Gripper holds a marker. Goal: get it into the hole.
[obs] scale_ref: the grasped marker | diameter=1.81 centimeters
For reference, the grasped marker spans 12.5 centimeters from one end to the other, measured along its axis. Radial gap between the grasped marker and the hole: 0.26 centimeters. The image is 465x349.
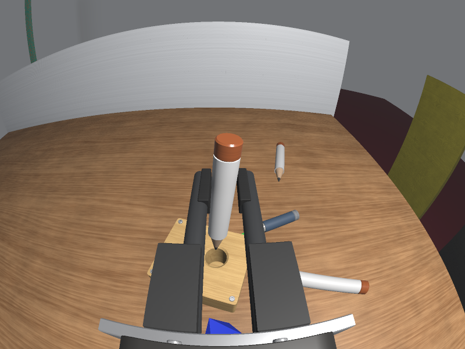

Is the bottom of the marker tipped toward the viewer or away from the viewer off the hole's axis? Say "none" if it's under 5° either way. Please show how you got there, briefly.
Bottom at [215, 249]
50 mm back along its center line: [219, 218]
If it were straight, that would be at [213, 219]
The difference has a component of 1.5 px away from the viewer
At about 0.91 px/mm, that's 1.5 / 0.91 = 1.6 mm
Its rear end leans asin(1.6 / 50) = 2° that way, so its bottom points toward the viewer
So: none
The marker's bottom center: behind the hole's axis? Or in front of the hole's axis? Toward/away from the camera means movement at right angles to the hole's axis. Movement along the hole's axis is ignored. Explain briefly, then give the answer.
Bottom at [215, 249], hole at [215, 256]
Gap along the axis ≈ 8.7 mm
Pushed straight in, it lands at [216, 253]
Its miss has a component of 3.3 px away from the viewer
Scale that way ≈ 0.81 px/mm
Offset = 3.3 / 0.81 = 4.1 mm
So: Behind
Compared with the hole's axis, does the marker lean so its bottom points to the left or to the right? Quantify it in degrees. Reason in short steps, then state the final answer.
Bottom at [215, 249]
50 mm back along its center line: [219, 218]
If it were straight, that would be at [213, 219]
The difference has a component of 5.6 px to the right
At about 1.18 px/mm, that's 5.6 / 1.18 = 4.7 mm
Its rear end leans asin(4.7 / 50) = 5° that way, so its bottom points to the left
So: Left, 5°
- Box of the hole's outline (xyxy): [204, 247, 226, 266]
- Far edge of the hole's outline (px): [215, 247]
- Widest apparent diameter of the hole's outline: 22 px
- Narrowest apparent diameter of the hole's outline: 19 px
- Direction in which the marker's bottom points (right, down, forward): [-0.12, 0.80, 0.59]
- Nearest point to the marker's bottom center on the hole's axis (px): [215, 252]
